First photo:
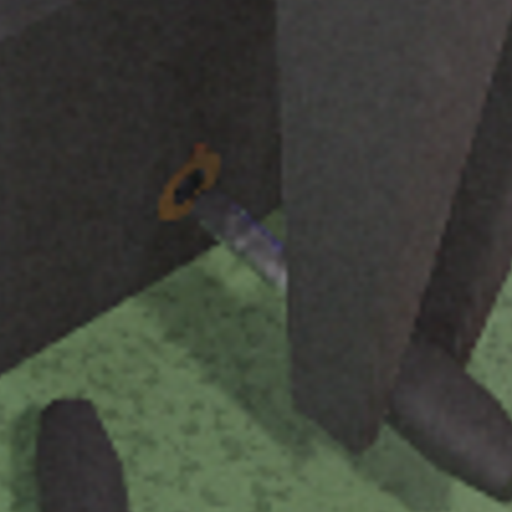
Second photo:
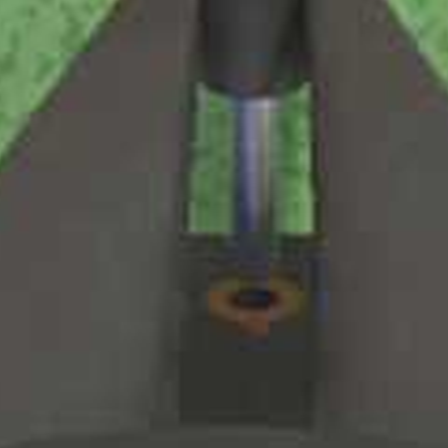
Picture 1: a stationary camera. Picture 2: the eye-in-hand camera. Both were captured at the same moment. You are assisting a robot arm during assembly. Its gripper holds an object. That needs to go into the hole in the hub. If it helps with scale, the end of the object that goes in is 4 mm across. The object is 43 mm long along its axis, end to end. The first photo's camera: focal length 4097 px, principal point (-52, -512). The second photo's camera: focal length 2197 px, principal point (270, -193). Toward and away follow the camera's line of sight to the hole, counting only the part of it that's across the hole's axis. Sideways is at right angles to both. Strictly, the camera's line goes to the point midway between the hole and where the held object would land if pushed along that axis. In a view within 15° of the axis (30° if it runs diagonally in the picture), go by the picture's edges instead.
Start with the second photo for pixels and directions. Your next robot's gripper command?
It's lined up and straight, so push it straight in.
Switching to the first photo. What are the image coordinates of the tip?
(201, 199)
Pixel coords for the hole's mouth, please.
(188, 186)
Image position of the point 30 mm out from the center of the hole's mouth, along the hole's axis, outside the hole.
(403, 375)
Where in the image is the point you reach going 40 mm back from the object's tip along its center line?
(493, 456)
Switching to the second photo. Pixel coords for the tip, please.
(254, 278)
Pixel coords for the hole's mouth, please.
(253, 299)
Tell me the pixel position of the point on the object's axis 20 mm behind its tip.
(253, 57)
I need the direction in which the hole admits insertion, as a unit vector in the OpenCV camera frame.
[0.00, 0.97, 0.25]
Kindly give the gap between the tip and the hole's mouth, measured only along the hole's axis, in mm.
1.9 mm
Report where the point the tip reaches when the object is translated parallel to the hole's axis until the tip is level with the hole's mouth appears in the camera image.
(254, 297)
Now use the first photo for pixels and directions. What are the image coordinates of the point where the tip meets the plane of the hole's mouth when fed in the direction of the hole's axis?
(188, 188)
